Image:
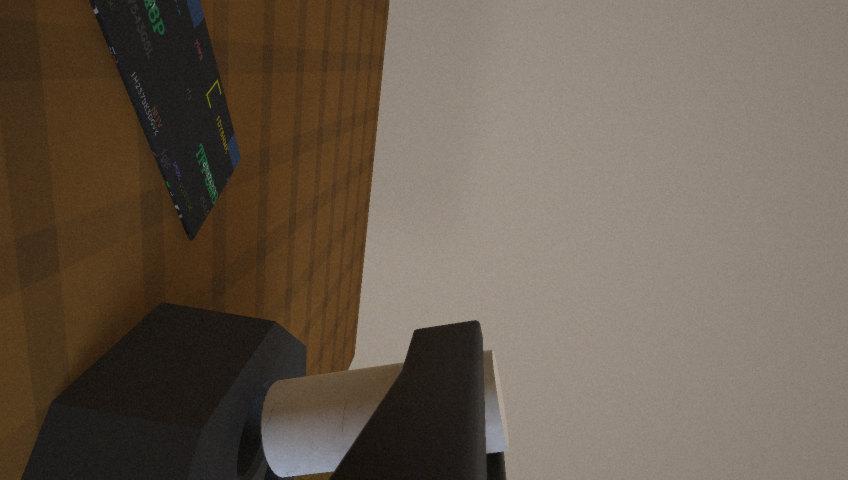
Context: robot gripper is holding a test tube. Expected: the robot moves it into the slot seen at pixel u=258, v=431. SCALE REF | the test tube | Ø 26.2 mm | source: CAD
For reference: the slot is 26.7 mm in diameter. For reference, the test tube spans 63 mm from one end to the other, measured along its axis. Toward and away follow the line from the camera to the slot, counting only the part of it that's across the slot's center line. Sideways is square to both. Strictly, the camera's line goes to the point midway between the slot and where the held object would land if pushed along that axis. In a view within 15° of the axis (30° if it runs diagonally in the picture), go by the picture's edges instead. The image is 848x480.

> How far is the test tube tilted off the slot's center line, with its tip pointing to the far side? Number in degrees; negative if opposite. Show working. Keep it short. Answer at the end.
If it were straight, the test tube would be seen about 76° from end-on
It's seen about 65° from end-on
Its rear end leans 76 - 65 = 11° to the near side, so its tip points to the far side
Final answer: 11
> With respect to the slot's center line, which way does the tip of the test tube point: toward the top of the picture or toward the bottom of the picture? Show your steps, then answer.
Tip at (279,427)
50 mm back along its center line: (452,405)
If it were straight, that would be at (453,459)
The difference has a component of 51.1 px toward the top of the picture
At about 3.83 px/mm, that's 51.1 / 3.83 = 13.3 mm
Its rear end leans asin(13.3 / 50) = 15° that way, so its tip points toward the bottom of the picture
Final answer: down
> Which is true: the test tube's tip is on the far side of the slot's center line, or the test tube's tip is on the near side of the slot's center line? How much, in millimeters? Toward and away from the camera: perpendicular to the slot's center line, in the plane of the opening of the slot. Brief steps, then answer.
Tip at (279,427), slot at (258,431)
Gap along the axis ≈ 9.8 mm
Pushed straight in, it lands at (246,421)
Its miss has a component of 14.2 px to the near side
Scale that way ≈ 1.0 px/mm
Offset = 14.2 / 1.0 = 14.2 mm
Final answer: near side, 14.2 mm
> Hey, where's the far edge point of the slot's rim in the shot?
(269,433)
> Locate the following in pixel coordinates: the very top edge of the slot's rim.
(270,387)
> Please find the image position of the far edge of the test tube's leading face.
(296,428)
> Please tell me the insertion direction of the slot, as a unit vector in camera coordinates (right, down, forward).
[-0.99, -0.15, 0.06]
